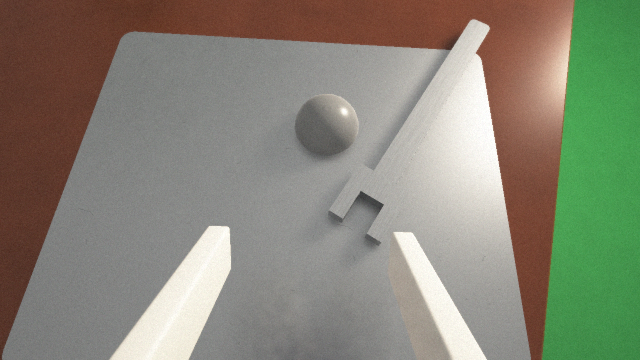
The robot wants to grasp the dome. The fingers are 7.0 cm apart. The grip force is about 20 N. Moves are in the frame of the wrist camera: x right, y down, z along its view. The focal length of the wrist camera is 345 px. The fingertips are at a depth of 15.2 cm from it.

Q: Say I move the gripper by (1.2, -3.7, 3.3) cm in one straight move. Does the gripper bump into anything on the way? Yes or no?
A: No

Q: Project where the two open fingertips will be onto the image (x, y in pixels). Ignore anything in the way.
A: (268, 166) and (399, 171)

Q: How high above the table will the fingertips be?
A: 5.6 cm

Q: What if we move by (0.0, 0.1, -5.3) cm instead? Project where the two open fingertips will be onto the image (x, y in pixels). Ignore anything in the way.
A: (182, 288) and (426, 295)

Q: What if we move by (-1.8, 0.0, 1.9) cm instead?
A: (203, 240) and (344, 245)
